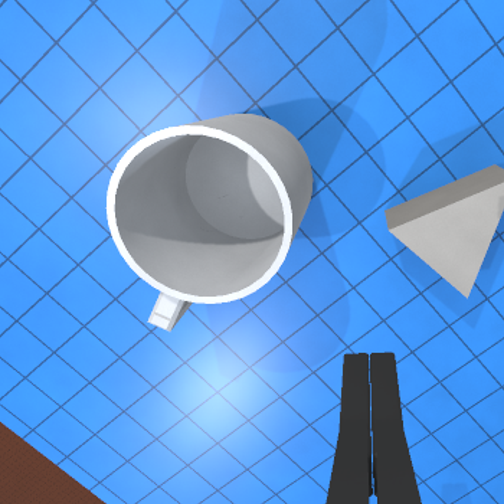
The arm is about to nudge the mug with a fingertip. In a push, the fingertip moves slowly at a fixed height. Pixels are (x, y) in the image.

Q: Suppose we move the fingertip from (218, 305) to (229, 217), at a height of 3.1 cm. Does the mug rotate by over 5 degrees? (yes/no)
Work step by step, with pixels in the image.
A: In the image, it goes mostly up.
The center of mass is at (227, 203). Projected to the push's height, it's at (230, 200).
The push's line passes through the center of mass.
Pushing up, through the center of mass, slides it with almost no turn.
Answer: no
